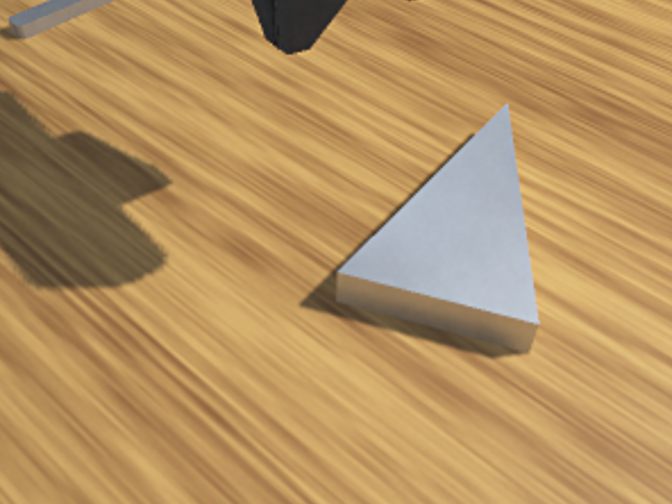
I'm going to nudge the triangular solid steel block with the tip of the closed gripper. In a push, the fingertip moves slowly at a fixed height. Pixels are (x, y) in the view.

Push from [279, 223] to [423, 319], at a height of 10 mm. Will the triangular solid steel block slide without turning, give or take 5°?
No
